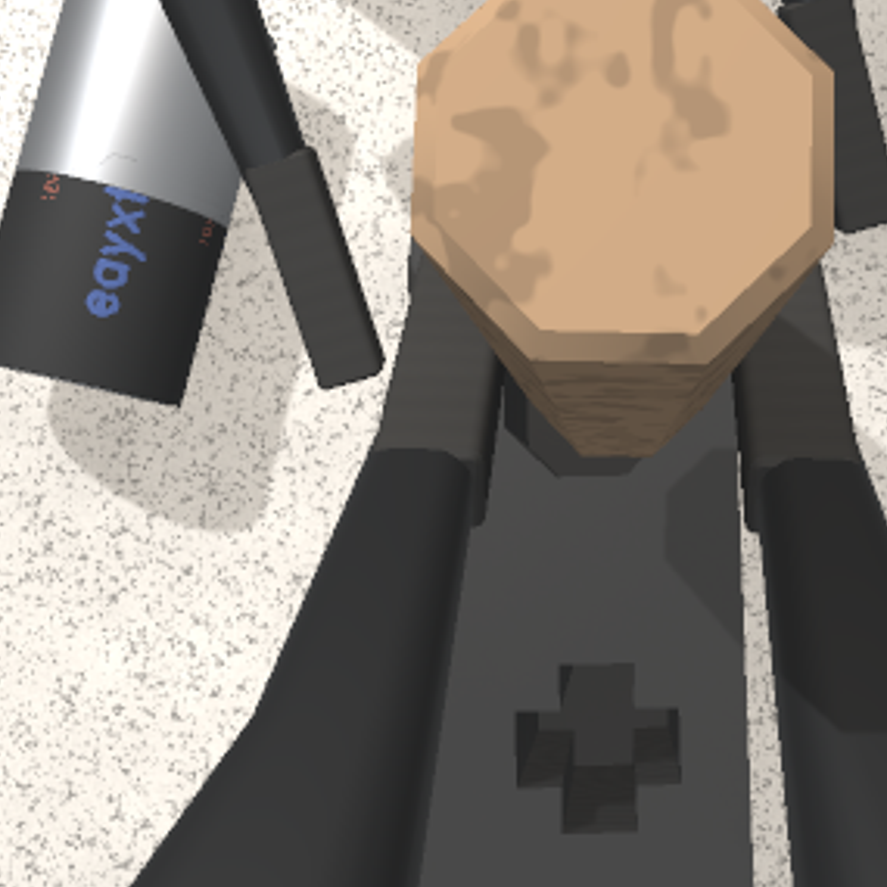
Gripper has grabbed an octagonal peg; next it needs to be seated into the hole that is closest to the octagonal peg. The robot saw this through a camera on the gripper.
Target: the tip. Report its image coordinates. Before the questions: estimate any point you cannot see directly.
(618,372)
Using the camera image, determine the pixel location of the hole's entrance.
(589,390)
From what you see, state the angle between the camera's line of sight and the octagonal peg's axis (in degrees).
6
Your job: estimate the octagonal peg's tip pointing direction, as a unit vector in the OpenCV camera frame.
[0.00, 0.13, 0.99]
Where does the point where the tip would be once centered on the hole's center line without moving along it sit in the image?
(585,373)
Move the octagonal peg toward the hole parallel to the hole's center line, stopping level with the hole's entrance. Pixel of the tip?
(618,389)
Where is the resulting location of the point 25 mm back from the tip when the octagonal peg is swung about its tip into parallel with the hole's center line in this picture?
(618,347)
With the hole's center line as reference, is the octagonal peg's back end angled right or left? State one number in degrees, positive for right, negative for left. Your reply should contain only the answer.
0
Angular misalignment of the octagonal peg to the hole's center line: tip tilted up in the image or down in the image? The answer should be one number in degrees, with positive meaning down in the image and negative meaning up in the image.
0
